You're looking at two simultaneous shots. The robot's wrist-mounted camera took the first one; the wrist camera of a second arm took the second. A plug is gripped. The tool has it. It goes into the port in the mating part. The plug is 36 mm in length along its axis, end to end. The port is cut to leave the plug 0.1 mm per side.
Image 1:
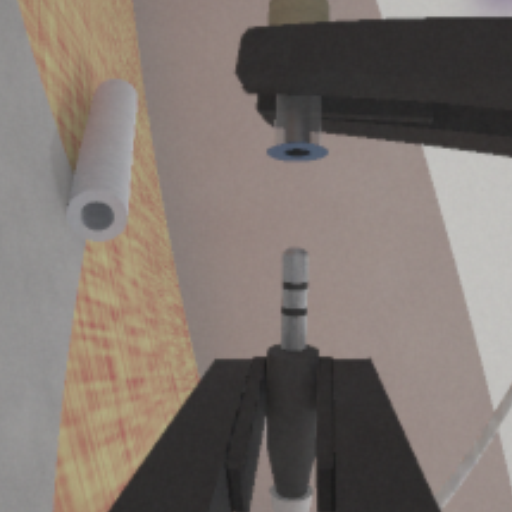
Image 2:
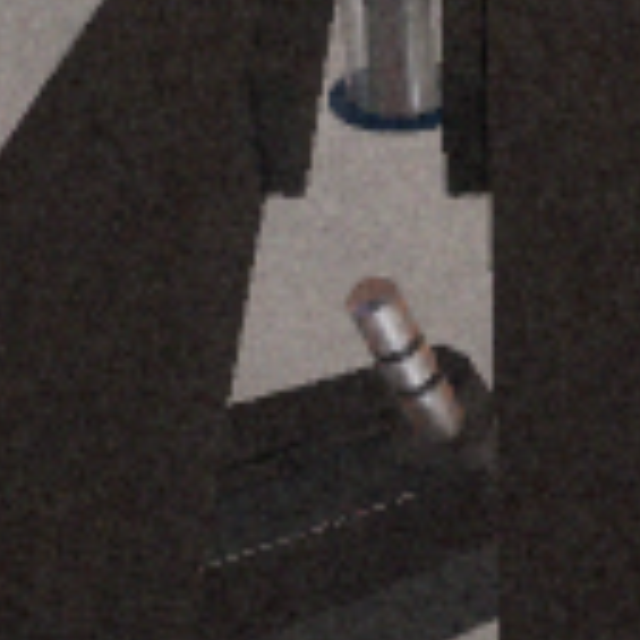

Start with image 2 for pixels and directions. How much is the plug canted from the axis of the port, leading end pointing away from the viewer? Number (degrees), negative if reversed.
-3
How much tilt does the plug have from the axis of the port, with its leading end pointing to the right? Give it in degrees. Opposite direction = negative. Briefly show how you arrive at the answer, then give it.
Leading end at [368, 289]
10 mm back along its center line: [422, 391]
If it were straight, that would be at [379, 405]
The difference has a component of 44.2 px to the right
At about 15.28 px/mm, that's 44.2 / 15.28 = 2.9 mm
Its back end leans asin(2.9 / 10) = 17° that way, so its leading end points to the left
Answer: -17
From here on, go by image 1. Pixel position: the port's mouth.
[297, 152]
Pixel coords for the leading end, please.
[295, 249]
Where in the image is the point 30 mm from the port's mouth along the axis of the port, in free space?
[298, 368]
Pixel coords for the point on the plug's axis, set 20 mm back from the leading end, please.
[292, 391]
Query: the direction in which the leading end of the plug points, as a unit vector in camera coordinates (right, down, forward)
[0.04, -0.99, -0.13]
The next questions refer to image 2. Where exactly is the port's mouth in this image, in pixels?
[402, 94]
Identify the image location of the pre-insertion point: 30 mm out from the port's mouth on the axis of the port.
[430, 461]
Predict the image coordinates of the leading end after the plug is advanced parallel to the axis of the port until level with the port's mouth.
[351, 98]
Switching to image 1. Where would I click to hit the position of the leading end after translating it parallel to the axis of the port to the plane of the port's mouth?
[295, 145]
